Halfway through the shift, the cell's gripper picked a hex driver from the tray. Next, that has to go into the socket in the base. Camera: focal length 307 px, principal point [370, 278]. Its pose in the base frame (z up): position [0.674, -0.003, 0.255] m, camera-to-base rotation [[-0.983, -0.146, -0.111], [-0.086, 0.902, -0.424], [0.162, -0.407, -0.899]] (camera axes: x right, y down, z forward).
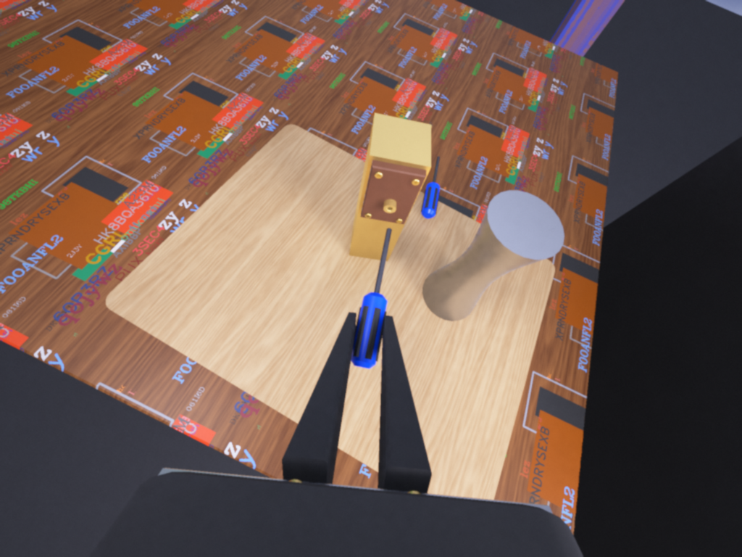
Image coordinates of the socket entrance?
[389, 209]
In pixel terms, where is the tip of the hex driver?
[389, 228]
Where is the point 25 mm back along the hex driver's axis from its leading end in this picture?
[382, 262]
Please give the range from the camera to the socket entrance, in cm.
23.0 cm
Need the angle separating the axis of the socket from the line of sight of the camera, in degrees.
52.0
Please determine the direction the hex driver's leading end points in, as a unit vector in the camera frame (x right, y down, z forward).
[0.19, -0.93, 0.30]
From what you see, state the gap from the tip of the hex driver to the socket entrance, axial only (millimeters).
19.5
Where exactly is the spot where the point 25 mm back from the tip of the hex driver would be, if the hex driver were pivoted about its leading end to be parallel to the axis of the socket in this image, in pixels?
[387, 260]
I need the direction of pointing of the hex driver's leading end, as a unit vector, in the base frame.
[-0.09, -0.99, 0.14]
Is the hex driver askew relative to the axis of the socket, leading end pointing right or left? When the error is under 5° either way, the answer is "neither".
right
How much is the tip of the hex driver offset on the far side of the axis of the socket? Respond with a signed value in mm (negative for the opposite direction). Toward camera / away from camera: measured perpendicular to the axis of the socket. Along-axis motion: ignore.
-3.1
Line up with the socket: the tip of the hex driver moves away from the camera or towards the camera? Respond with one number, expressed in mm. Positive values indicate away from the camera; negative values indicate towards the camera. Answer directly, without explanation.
+3.1
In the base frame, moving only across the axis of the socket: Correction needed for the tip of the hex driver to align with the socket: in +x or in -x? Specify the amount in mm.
0.2 mm +x
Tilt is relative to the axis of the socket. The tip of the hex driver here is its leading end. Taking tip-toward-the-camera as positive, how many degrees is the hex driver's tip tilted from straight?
7.1 degrees
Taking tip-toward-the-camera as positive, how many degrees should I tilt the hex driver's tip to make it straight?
-7.1 degrees
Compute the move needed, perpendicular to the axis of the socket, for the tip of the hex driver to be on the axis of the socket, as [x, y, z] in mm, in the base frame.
[0.2, 0.0, -3.2]
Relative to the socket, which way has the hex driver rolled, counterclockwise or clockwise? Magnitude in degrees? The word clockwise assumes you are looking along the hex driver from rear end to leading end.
Can't tell exactly from this view: somewhere between 48.0° clockwise and 24.0° counterclockwise. I'd look again from closer, or from another side.
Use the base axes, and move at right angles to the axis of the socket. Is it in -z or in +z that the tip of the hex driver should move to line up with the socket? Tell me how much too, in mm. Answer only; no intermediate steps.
3.2 mm -z
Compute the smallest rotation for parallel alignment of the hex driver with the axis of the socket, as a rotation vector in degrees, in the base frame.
[8, 0, 5]
